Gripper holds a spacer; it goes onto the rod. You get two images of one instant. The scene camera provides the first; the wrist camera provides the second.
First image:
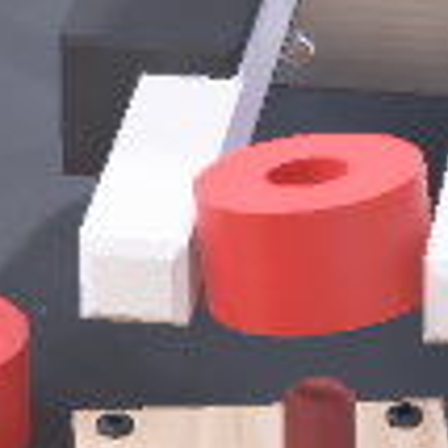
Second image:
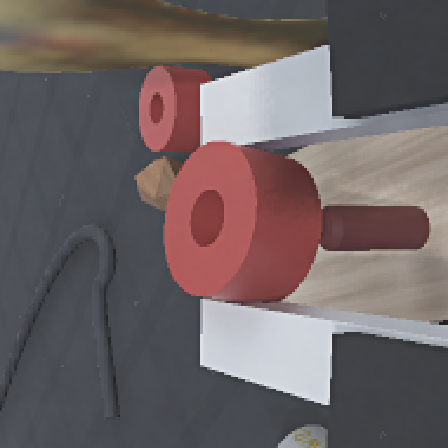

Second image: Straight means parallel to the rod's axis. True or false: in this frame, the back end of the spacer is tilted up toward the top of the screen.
True
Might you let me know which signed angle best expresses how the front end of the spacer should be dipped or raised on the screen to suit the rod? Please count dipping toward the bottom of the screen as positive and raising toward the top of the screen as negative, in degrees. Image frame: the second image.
-8.1°
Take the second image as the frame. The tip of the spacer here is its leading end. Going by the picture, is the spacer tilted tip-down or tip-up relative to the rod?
tip-down
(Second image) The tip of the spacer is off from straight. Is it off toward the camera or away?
away
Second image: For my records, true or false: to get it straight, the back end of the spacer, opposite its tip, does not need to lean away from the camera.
False
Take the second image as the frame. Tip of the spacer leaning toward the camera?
No
